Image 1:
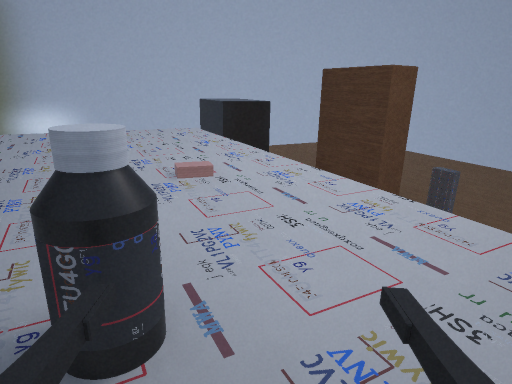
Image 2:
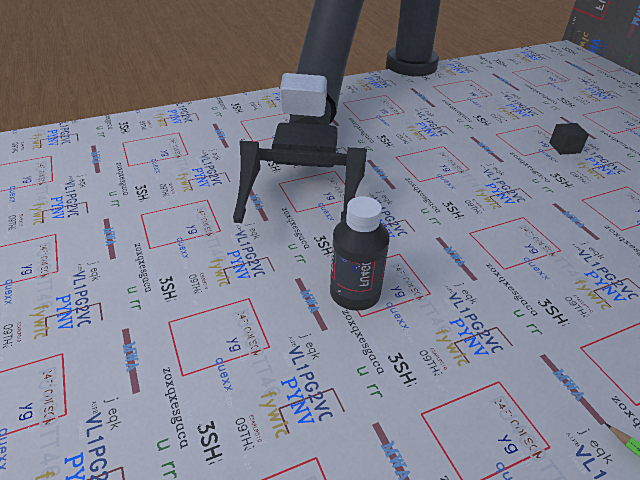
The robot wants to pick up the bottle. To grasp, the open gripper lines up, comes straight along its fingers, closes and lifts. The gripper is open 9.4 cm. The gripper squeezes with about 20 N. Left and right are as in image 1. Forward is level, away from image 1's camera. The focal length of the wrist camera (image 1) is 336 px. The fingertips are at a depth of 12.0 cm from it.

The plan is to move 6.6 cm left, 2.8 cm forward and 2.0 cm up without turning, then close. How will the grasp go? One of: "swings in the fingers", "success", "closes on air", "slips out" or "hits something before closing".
success

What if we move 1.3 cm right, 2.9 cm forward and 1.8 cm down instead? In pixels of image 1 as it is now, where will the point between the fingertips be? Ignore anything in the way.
[278, 291]
